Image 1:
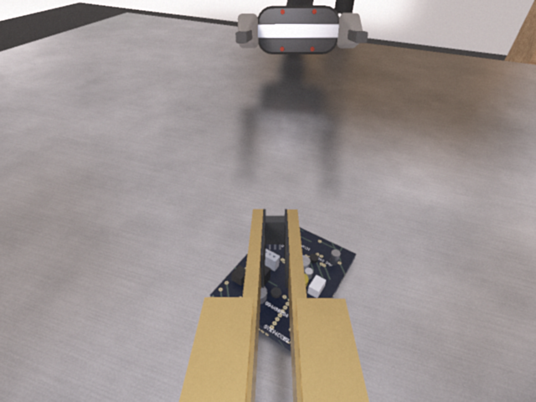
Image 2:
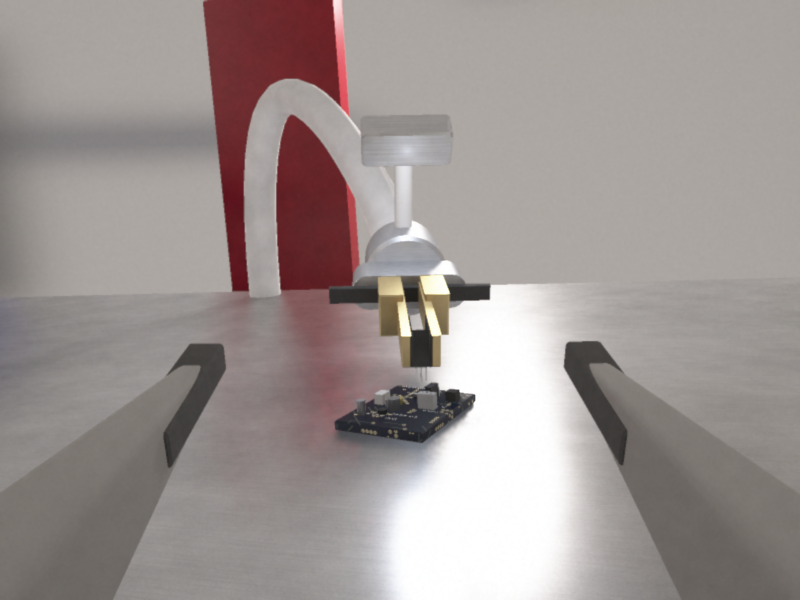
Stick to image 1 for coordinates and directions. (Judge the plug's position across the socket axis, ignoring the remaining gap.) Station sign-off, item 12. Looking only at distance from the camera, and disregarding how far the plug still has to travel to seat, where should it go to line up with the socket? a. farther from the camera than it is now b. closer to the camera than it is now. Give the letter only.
a
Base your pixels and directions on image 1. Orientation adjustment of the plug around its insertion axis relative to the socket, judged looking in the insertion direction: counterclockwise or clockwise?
clockwise
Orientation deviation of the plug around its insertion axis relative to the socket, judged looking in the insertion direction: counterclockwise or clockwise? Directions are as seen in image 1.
counterclockwise
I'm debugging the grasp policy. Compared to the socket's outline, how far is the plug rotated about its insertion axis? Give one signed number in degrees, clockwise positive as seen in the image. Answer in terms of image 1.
-32°
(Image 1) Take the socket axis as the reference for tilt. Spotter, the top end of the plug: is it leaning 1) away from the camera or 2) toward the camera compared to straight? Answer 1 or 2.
2
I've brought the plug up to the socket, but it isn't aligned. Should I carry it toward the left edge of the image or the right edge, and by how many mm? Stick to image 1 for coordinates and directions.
The left edge, 2.4 mm
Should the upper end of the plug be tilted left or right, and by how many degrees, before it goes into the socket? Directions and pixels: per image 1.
Right, 2 degrees
